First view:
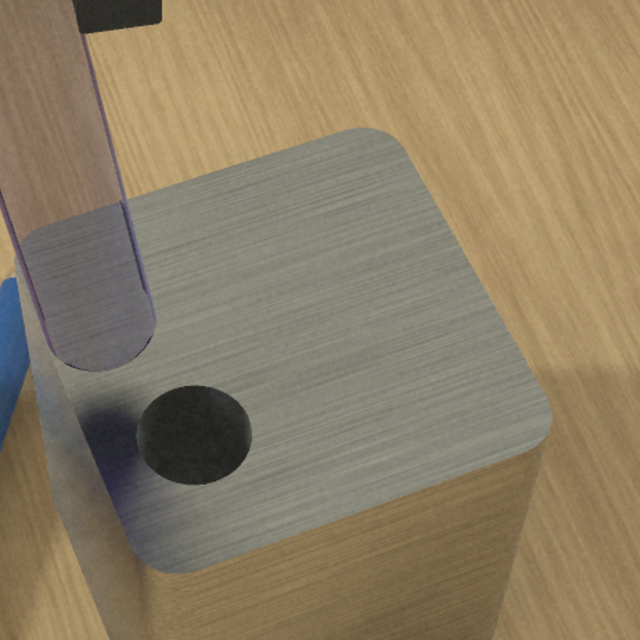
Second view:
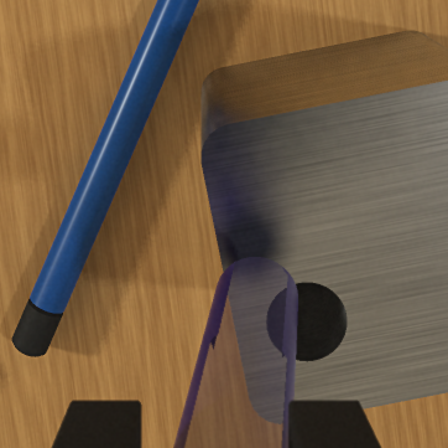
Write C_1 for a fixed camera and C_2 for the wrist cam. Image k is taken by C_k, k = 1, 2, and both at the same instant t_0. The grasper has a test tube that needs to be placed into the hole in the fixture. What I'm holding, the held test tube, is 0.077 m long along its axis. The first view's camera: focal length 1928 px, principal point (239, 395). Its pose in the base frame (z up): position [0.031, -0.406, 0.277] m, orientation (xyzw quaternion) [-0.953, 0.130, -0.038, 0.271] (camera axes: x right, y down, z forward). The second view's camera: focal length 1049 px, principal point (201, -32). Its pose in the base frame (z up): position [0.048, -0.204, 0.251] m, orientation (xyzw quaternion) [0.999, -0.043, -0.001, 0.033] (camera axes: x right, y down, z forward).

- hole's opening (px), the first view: (194, 434)
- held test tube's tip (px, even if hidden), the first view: (101, 327)
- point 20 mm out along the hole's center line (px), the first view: (191, 349)
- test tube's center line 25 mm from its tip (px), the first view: (65, 206)
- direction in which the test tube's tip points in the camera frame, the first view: [0.11, 0.52, 0.85]
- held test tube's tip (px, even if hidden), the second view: (257, 295)
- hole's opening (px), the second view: (306, 321)
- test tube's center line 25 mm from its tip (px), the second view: (247, 356)
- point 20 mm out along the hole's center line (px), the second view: (318, 370)
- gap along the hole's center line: 13 mm
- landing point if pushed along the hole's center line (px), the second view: (253, 269)
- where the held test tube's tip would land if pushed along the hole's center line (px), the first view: (107, 382)
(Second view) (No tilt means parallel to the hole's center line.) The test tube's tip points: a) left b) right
b
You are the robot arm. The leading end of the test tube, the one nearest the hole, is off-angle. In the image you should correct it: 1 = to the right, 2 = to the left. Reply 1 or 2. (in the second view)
2
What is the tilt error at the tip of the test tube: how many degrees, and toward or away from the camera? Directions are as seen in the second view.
2° away from the camera
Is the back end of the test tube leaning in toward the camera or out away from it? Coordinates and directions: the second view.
toward
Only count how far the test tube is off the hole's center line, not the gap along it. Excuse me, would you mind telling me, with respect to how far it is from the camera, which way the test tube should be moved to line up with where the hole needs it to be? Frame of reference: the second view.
Farther from the camera
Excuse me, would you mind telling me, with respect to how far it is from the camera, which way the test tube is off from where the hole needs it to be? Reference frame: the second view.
Too near the camera
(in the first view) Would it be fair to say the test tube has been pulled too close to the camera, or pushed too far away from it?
pushed
